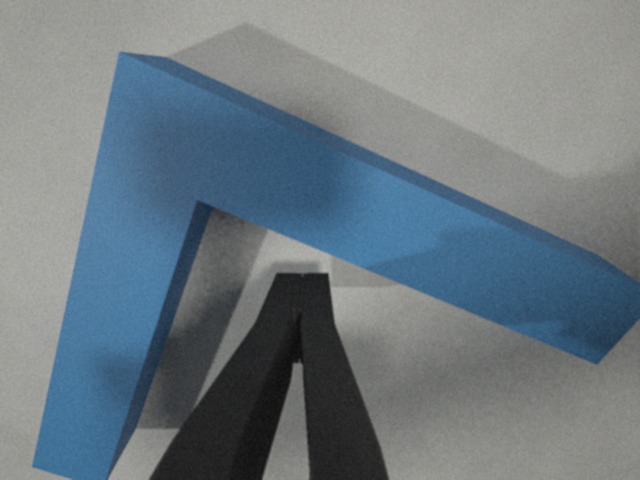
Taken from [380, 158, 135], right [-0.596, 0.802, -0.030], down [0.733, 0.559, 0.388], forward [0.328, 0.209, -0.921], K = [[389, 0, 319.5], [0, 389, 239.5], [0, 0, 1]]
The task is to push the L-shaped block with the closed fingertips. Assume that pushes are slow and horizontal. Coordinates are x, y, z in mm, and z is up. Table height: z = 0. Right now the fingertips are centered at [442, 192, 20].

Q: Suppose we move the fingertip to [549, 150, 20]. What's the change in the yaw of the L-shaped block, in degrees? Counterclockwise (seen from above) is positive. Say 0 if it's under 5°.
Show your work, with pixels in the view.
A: The push goes from [303, 298] to [70, 422].
In the view, it goes mostly left.
The center of mass is at [257, 270]. Projected to the push's height, it's at [254, 277].
The push's line passes below the center of mass.
Pushing left, below the center of mass, turns it clockwise.
Answer: -12
